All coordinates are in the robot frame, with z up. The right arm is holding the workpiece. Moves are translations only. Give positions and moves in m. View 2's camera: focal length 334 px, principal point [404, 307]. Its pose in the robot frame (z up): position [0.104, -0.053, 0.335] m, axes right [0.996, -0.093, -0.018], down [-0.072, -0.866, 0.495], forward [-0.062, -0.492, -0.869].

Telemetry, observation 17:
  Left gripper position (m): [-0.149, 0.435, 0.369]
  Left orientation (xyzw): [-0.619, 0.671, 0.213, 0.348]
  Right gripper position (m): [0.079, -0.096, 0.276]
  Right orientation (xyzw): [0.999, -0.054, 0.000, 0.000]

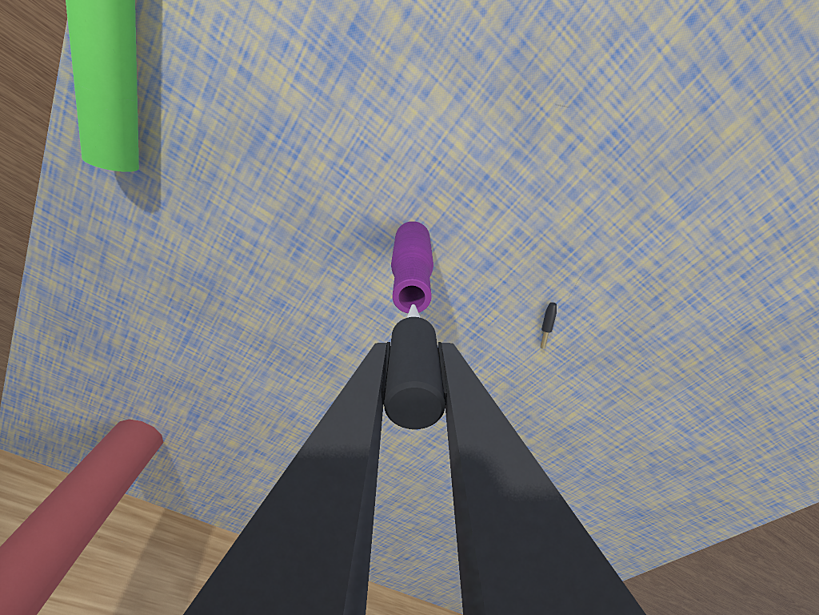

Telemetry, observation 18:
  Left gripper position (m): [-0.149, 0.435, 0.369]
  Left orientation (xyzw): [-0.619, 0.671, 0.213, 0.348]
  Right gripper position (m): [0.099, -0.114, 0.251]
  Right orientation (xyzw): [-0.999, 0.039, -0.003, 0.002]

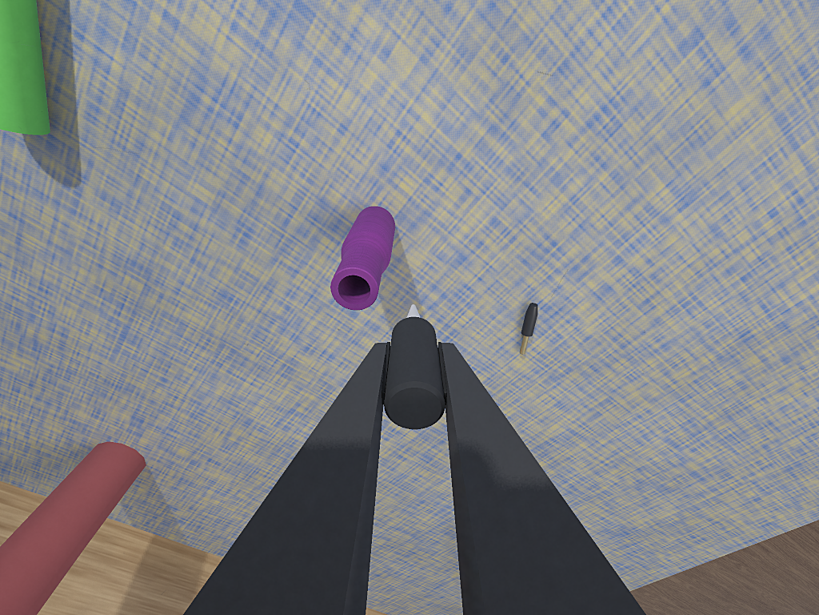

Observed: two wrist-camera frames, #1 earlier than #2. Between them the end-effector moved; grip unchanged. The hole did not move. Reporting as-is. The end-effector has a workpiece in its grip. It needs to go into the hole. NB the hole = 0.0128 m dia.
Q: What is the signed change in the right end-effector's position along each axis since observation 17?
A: [0.020, -0.018, -0.025]

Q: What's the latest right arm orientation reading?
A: [-0.999, 0.039, -0.003, 0.002]

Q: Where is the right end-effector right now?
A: [0.099, -0.114, 0.251]
